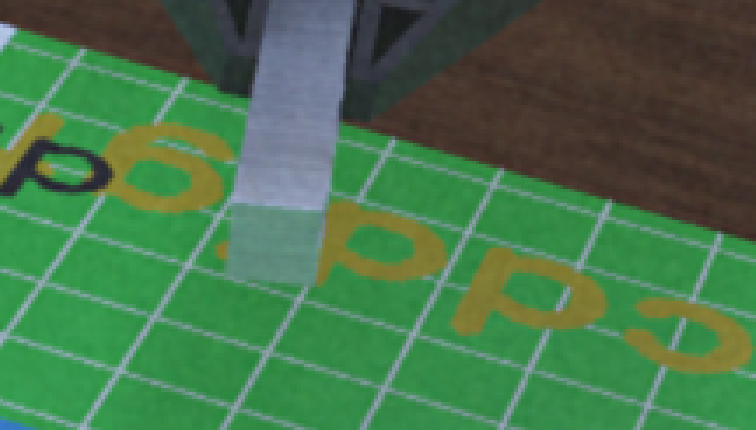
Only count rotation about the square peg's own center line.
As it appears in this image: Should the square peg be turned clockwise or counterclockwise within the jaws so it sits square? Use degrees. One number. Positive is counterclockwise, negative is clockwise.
-7
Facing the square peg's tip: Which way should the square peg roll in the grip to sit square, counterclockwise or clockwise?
Clockwise
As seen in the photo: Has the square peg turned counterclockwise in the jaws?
Yes
